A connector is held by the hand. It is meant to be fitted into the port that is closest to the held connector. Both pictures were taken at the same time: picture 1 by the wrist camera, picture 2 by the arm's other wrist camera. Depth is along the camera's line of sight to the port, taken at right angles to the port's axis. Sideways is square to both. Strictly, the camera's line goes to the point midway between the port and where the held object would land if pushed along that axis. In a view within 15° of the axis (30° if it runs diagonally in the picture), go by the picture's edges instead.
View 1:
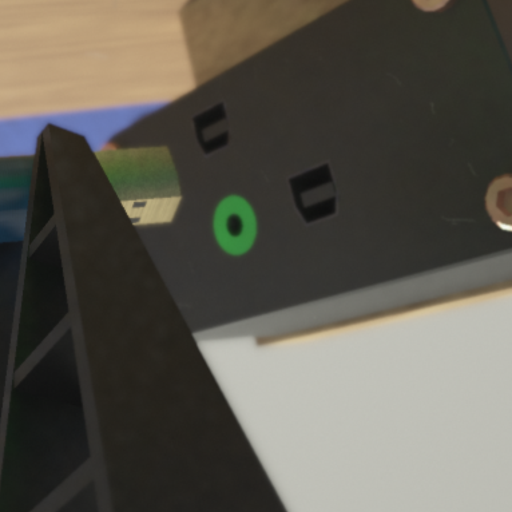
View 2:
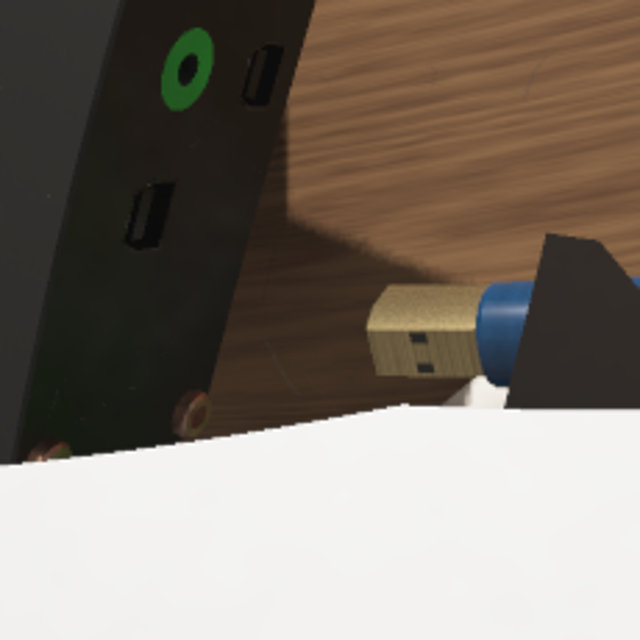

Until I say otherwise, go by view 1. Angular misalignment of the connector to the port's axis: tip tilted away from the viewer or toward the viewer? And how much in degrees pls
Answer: toward, 20 deg
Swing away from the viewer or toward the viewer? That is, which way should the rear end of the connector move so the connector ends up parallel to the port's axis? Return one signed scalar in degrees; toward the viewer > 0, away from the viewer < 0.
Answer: 20
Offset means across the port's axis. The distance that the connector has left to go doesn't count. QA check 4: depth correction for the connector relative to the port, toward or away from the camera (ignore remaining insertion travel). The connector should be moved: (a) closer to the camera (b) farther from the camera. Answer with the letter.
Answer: b
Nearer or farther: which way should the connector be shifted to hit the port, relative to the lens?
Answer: Farther
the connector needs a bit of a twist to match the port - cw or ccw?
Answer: cw
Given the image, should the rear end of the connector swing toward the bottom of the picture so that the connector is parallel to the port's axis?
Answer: no
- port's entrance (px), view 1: [314, 194]
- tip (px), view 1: [169, 186]
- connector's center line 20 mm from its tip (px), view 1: [23, 197]
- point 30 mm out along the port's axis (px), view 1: [167, 190]
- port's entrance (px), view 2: [148, 216]
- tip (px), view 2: [381, 335]
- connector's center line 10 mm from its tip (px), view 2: [473, 335]
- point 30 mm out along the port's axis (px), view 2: [376, 316]
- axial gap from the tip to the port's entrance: 31.1 mm
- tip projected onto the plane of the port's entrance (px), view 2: [144, 230]
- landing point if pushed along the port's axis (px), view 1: [322, 191]
